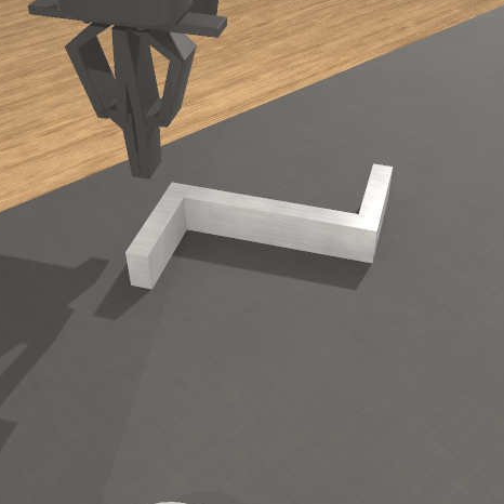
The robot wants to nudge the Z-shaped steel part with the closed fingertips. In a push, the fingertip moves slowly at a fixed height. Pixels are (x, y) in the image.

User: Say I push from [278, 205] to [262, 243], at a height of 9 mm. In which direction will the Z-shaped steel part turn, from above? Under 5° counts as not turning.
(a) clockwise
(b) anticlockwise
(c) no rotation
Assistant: c
